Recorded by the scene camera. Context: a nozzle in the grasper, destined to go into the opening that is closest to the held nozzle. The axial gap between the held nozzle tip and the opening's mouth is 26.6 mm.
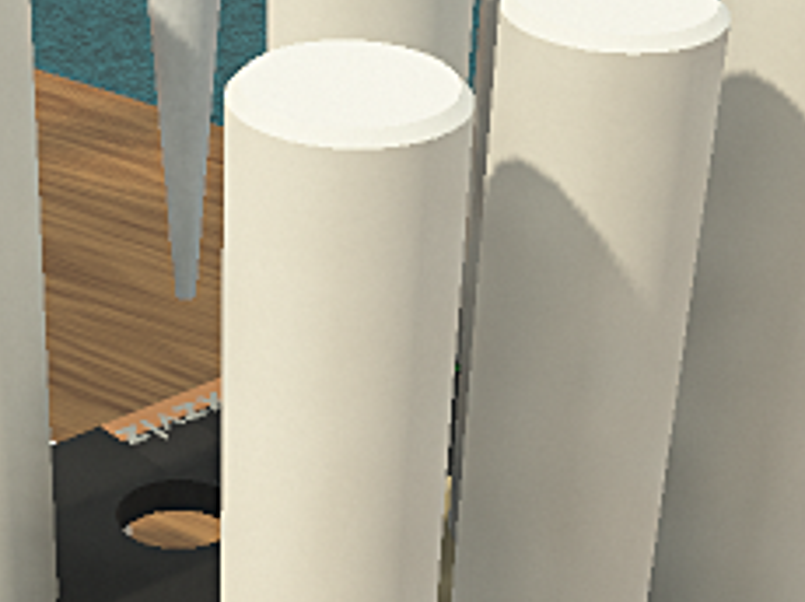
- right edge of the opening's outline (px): (240,513)
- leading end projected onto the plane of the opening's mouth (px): (186,515)
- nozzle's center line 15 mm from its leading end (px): (184,156)
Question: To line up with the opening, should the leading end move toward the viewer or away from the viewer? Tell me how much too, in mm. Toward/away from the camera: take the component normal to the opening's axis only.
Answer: 0 mm
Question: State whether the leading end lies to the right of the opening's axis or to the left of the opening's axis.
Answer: right
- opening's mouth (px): (178,513)
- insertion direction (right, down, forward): [-0.02, 0.81, 0.59]
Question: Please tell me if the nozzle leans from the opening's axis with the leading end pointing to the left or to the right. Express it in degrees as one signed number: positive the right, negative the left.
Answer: 0
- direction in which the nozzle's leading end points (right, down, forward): [-0.02, 0.81, 0.59]
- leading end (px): (185,294)
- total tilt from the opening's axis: 0°
